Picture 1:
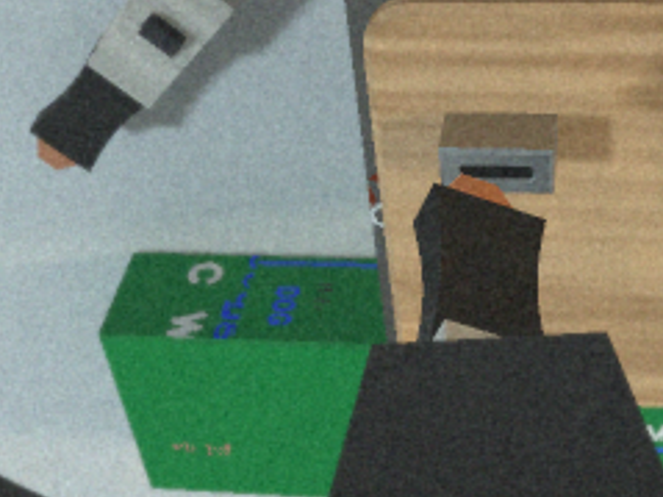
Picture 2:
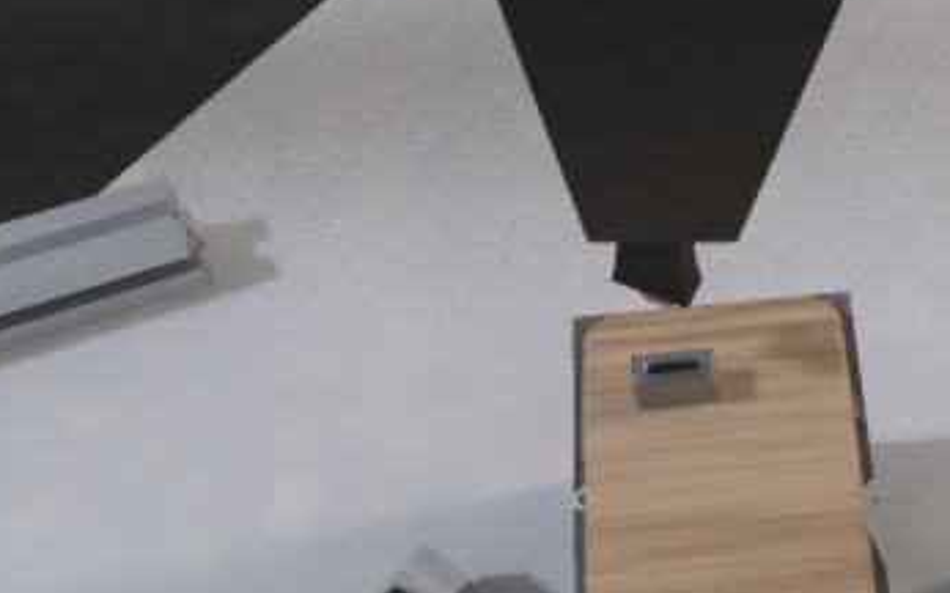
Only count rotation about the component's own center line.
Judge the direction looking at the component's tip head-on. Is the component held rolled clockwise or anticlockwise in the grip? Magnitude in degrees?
anticlockwise, 26°
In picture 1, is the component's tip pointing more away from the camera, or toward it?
away
